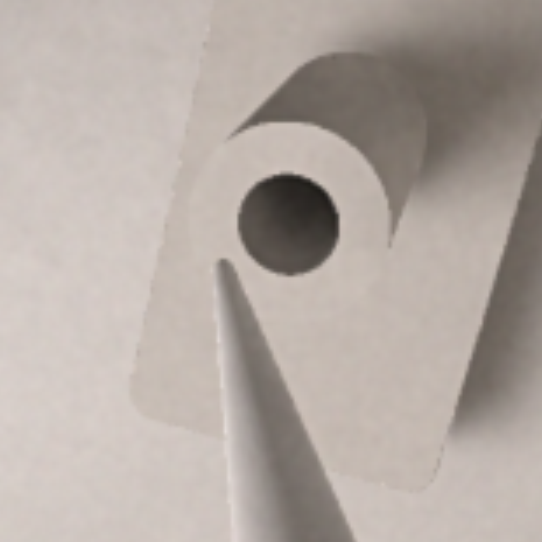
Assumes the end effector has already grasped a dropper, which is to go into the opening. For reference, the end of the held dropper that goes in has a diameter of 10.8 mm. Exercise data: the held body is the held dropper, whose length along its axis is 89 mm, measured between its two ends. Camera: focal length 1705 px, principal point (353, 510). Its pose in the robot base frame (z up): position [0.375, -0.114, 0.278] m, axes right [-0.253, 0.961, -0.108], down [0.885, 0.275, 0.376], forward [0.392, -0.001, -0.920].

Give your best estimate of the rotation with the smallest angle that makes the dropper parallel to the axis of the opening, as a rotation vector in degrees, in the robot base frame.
[20, -11, 0]
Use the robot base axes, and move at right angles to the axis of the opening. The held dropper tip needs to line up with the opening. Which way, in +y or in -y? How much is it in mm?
+y, 3.6 mm
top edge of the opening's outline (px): (287, 173)
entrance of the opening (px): (288, 225)
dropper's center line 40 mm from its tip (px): (285, 516)
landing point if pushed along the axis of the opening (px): (255, 224)
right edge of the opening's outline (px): (339, 226)
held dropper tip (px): (223, 268)
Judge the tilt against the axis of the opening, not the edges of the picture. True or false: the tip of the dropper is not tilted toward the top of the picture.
False
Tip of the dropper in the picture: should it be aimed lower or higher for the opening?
lower
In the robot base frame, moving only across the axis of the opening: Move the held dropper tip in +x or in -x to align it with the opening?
-x
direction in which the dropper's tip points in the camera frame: [-0.18, -0.61, 0.77]
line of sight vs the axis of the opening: 15°
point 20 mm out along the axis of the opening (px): (259, 270)
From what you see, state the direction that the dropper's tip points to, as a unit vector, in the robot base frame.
[-0.19, -0.35, -0.92]
